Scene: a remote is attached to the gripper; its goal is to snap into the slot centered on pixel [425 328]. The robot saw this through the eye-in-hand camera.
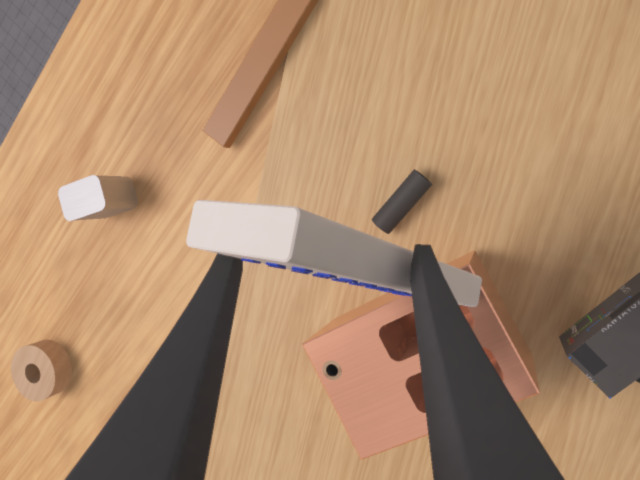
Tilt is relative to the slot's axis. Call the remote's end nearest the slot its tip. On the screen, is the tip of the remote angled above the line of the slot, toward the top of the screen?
No

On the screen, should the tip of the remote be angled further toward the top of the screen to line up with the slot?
Yes

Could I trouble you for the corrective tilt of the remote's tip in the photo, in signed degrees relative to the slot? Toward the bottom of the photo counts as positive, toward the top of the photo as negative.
-15°

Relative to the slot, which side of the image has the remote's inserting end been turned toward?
Right

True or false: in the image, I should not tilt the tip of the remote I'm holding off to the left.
False

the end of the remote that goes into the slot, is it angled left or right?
right

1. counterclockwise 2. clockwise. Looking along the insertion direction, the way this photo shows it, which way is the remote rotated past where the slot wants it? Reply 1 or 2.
2

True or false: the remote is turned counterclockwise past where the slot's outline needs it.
False

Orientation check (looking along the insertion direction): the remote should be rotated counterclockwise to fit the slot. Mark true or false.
True

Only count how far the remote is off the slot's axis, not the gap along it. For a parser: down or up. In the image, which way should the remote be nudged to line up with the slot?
down

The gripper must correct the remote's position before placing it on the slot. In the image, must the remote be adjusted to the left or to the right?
To the left

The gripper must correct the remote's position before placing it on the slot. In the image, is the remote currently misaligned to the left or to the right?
To the right

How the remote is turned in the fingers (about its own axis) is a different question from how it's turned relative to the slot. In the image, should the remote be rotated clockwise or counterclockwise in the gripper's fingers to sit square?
counterclockwise

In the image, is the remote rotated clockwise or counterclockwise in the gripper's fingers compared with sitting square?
clockwise
